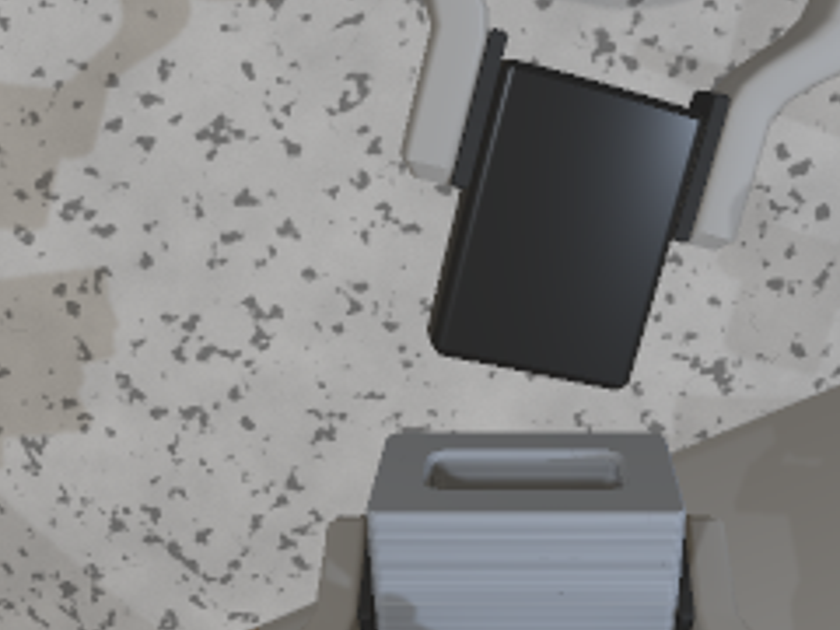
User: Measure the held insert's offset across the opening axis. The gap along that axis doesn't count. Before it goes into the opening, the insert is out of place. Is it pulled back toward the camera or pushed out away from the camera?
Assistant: Pulled back
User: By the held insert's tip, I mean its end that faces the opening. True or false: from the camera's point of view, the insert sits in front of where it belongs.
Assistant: True
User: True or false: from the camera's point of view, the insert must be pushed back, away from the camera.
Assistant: True
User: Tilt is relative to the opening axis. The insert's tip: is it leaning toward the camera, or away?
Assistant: toward
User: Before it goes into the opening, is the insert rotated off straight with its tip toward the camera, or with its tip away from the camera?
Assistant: It's rotated with its tip toward the camera.
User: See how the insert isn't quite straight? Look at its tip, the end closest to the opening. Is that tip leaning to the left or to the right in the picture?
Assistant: Left
